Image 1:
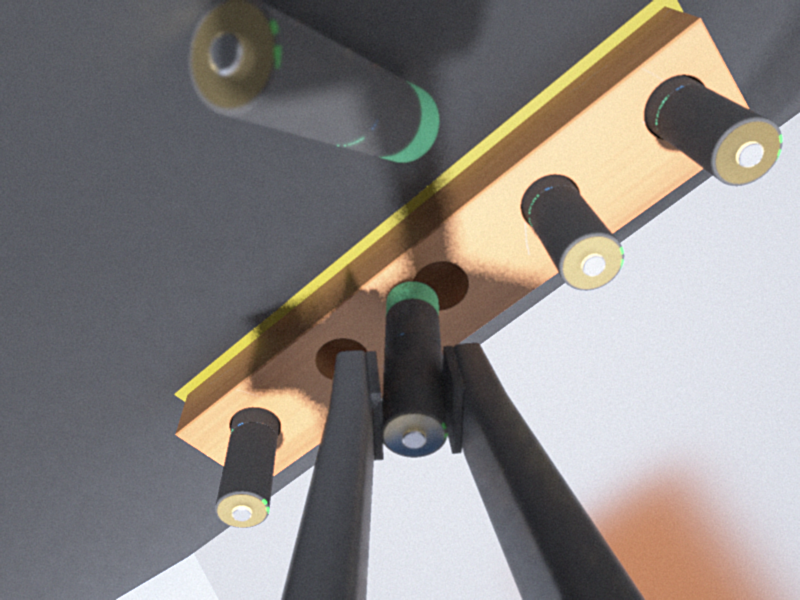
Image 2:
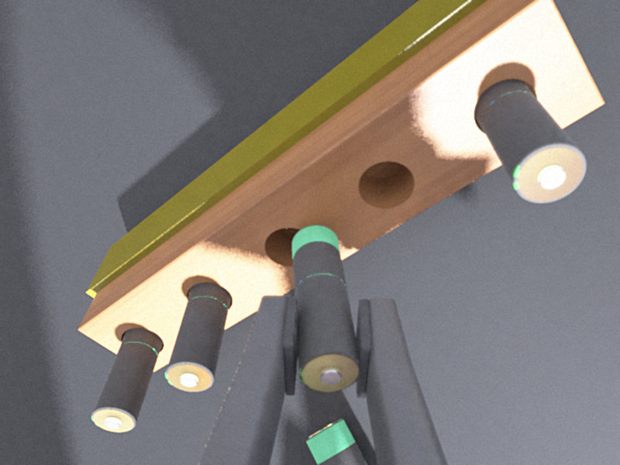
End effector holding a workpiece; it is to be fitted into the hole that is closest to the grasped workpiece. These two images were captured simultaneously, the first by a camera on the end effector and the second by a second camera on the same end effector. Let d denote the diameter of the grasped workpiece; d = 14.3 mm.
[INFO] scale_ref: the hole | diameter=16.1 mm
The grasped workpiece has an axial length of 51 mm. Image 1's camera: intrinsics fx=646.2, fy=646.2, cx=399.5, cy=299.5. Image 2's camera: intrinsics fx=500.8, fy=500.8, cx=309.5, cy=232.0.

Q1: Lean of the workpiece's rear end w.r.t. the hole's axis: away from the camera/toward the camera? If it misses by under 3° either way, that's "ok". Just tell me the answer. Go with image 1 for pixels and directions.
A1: ok

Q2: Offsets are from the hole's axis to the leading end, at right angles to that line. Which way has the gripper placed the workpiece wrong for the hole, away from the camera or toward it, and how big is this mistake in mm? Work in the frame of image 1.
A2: Away from the camera, 1.9 mm.

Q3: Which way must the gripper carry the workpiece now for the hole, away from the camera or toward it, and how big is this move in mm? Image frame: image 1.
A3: Toward the camera, 1.9 mm.

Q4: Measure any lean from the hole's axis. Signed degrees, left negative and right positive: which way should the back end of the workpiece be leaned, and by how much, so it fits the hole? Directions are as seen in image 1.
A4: +5°

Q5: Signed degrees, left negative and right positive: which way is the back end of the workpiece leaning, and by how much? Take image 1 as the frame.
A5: -5°

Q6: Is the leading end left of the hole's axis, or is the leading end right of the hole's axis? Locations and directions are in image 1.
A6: Left

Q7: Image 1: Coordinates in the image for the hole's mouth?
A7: [440, 286]

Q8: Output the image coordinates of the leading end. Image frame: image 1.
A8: [412, 302]

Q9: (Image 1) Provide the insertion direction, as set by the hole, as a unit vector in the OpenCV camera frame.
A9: [-0.08, -0.53, 0.84]

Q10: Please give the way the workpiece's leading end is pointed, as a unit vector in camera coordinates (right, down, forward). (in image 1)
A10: [0.01, -0.57, 0.82]

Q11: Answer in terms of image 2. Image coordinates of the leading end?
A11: [315, 243]

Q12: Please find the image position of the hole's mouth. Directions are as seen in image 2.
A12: [289, 247]

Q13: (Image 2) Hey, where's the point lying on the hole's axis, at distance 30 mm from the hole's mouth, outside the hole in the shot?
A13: [283, 318]

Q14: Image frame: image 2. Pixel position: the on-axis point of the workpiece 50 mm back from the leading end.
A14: [330, 373]

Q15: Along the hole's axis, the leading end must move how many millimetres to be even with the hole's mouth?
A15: 1.9 mm

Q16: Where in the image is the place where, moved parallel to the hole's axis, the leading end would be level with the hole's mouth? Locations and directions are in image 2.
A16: [315, 239]

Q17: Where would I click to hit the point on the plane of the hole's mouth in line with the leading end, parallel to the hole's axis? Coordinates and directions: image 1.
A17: [411, 298]

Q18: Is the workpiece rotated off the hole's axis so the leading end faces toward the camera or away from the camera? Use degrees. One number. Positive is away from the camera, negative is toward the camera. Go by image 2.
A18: 3

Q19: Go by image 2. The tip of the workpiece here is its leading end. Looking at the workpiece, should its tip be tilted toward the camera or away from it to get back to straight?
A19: toward
